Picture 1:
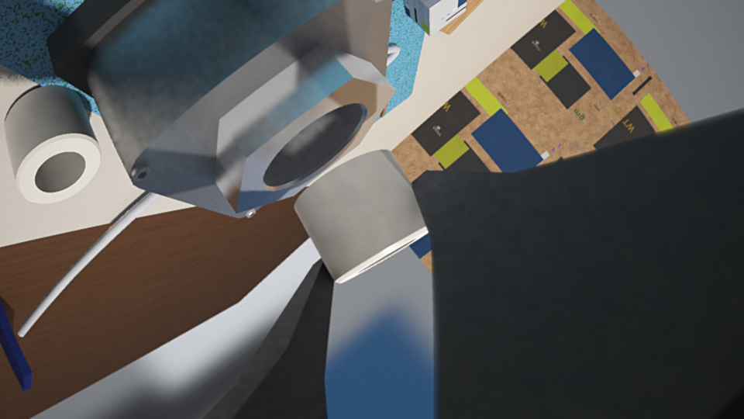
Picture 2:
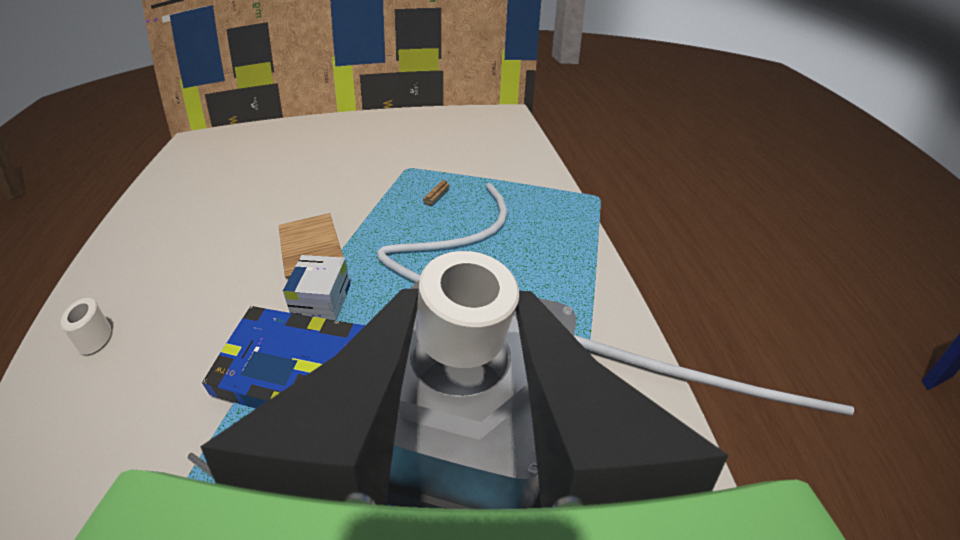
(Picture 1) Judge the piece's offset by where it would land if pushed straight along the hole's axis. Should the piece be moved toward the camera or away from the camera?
toward the camera
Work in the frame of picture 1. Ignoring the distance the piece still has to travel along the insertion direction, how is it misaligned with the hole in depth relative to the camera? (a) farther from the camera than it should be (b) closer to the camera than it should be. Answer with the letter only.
a
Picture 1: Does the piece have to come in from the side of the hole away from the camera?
Yes
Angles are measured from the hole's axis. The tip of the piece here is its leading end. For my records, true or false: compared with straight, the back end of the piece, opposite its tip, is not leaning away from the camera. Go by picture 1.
True
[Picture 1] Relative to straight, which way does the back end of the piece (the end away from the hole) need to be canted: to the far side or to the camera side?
Far side
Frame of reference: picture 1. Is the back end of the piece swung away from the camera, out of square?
No
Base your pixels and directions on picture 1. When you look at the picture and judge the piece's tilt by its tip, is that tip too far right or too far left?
The tip is too far right.
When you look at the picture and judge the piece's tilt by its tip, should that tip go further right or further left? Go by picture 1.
The tip should go further left.
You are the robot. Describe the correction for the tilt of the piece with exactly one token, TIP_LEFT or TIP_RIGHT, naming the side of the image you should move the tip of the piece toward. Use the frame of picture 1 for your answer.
TIP_LEFT
